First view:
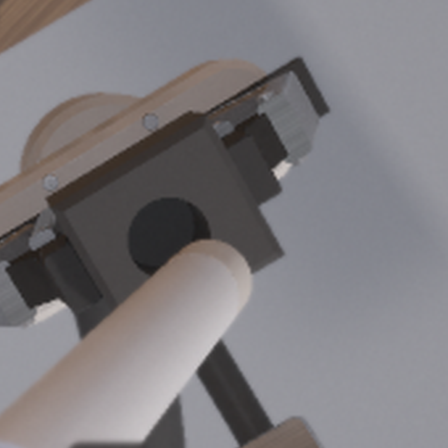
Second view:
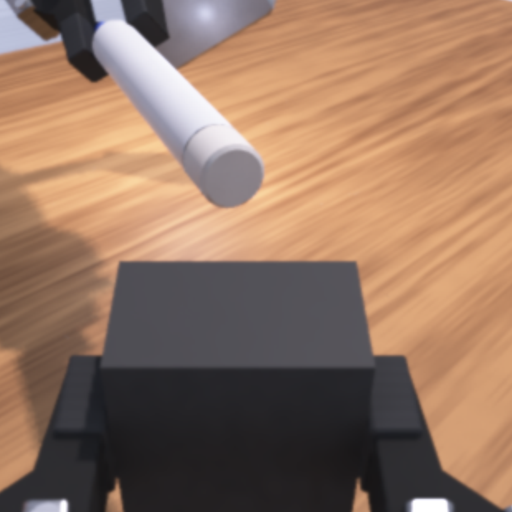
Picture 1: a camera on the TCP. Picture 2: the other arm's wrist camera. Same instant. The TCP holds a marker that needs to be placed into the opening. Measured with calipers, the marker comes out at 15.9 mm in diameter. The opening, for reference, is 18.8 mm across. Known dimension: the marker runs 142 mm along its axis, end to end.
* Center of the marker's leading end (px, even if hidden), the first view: [210, 280]
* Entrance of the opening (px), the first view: [169, 239]
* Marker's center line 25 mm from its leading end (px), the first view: [180, 312]
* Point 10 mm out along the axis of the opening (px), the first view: [175, 244]
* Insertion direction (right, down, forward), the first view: [0.00, -0.22, 0.98]
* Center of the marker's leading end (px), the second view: [234, 178]
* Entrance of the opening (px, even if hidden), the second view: [233, 328]
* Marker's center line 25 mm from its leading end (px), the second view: [199, 139]
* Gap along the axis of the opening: 49 mm
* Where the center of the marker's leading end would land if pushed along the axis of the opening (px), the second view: [233, 319]
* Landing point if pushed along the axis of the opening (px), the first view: [174, 247]
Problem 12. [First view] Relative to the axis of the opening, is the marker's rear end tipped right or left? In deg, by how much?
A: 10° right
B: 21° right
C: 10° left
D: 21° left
D
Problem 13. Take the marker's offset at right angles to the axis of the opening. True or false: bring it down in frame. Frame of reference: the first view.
False
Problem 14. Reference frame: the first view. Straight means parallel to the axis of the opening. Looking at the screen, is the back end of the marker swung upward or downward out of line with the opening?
downward
